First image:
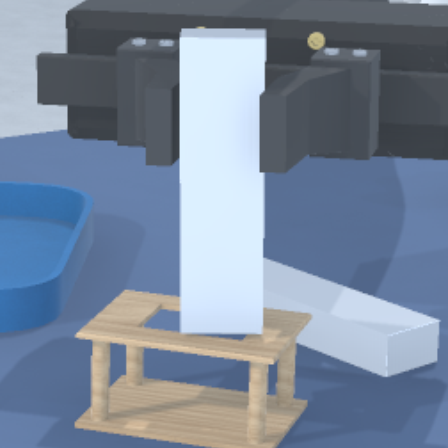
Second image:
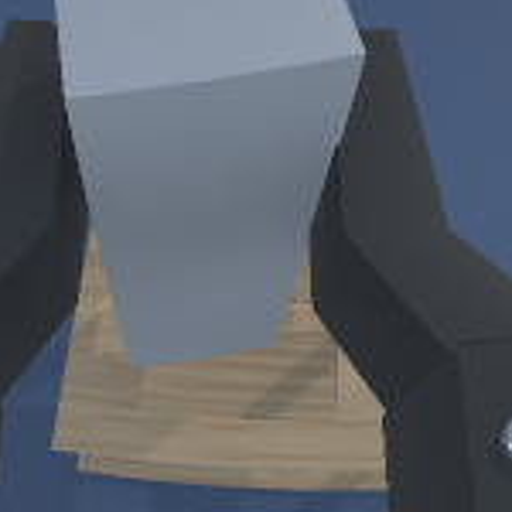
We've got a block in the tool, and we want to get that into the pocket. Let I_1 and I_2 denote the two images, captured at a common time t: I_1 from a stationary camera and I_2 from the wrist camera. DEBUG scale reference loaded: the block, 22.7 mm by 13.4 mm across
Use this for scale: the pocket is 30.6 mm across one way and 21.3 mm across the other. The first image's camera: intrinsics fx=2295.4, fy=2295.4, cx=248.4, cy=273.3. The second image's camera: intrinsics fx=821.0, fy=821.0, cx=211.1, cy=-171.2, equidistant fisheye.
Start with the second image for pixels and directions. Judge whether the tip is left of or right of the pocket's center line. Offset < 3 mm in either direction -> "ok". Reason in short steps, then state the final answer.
Tip at [194, 321], pocket at [241, 356]
Gap along the axis ≈ 1.4 mm
Pushed straight in, it lands at [195, 323]
Its miss has a component of 45.7 px left
Scale that way ≈ 6.3 px/mm
Offset = 45.7 / 6.3 = 7.3 mm
Answer: left

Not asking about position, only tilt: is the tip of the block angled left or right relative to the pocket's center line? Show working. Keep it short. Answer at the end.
Tip at [194, 321]
50 mm back along its center line: [197, 190]
If it were straight, that would be at [183, 184]
The difference has a component of 14.9 px right
At about 9.18 px/mm, that's 14.9 / 9.18 = 1.6 mm
Its back end leans asin(1.6 / 50) = 2° that way, so its tip points left
Answer: left

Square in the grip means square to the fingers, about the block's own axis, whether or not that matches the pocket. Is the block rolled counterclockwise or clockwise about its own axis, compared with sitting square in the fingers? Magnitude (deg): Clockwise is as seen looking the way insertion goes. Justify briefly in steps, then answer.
Across its tip, its midline runs from [124, 331] to [264, 308]
Square in the fingers, that would run from [123, 318] to [266, 321]
So it's rolled about 12° counterclockwise
Answer: counterclockwise, 12 deg

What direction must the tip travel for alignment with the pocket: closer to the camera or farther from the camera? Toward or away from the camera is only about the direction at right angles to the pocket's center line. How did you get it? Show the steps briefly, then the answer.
The second image: tip at [194, 321], pocket at [241, 356]
The first image: tip at [221, 326], pocket at [200, 321]
Let g be the gap along the axis, d the offset away from the second image's camera, and s the offset to the right in the second image
s ≈ -7.3 mm
In the second image it looks 5.4 mm out along the axis: 0.26 g + 0.96 d + 0.1 s = 5.4
In the first image it looks -1.1 mm out along the axis: 0.94 g - 0.32 d + 0.07 s = -1.1
Solving: g = 1.4 mm, d = 6.0 mm
Answer: closer

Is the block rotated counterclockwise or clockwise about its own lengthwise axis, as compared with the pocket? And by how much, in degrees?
counterclockwise, 16 deg

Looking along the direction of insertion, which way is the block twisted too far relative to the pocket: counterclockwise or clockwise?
counterclockwise
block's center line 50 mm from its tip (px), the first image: [222, 151]
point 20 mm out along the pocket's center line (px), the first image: [202, 253]
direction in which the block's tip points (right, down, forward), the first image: [-0.01, 0.96, 0.29]
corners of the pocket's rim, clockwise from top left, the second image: [152, 290], [338, 300], [336, 421], [136, 409]
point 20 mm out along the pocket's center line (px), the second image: [244, 320]
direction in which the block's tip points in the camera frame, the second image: [-0.02, 0.78, 0.63]
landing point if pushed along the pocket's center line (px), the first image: [221, 331]
